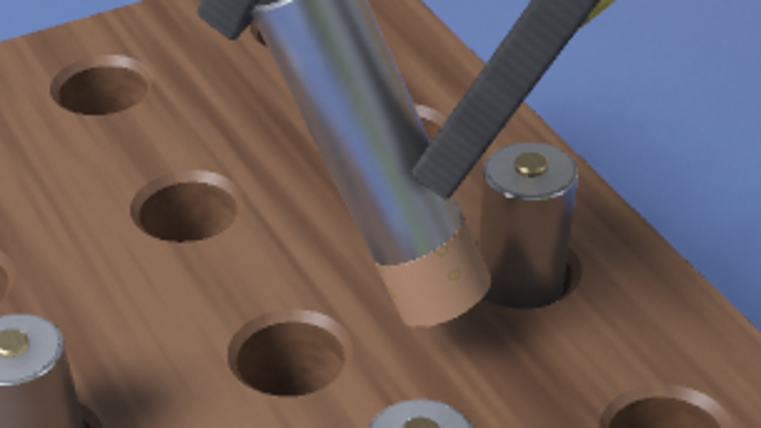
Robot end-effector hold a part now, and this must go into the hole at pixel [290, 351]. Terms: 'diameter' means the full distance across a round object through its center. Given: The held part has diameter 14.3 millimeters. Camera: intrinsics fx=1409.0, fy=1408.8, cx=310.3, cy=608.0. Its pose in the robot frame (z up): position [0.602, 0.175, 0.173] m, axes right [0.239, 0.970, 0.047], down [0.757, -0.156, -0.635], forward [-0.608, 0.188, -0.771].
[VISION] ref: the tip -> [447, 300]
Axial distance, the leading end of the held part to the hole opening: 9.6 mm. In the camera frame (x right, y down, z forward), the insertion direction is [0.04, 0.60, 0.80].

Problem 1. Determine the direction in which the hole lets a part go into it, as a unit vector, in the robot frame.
[-0.02, 0.09, -1.00]
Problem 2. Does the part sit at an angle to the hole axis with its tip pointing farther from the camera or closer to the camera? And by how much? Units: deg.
14 deg closer
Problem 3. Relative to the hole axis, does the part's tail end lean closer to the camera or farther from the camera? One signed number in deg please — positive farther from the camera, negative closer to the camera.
14
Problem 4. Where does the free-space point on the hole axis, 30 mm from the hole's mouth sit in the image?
[279, 189]
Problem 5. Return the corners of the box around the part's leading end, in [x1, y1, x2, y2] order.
[403, 271, 491, 329]
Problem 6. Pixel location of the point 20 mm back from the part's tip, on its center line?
[392, 182]
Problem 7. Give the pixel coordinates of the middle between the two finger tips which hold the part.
[338, 88]
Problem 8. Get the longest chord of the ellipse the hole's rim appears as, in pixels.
109
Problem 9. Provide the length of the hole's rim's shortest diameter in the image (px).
75
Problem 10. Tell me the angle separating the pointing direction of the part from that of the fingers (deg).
56
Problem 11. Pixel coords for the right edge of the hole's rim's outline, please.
[344, 350]
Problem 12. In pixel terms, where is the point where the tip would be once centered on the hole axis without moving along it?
[286, 303]
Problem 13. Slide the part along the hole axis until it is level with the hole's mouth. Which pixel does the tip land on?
[444, 348]
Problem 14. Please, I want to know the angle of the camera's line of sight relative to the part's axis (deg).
65
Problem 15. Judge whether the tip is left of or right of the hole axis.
Right
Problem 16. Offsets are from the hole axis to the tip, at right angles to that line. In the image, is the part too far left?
No
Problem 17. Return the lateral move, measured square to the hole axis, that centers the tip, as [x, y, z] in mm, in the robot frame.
[-6.0, -23.0, -2.1]
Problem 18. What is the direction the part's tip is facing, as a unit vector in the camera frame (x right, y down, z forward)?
[0.44, 0.71, 0.55]
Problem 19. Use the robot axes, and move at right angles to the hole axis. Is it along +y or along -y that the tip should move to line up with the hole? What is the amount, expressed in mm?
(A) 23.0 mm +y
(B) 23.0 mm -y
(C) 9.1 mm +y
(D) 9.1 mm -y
B
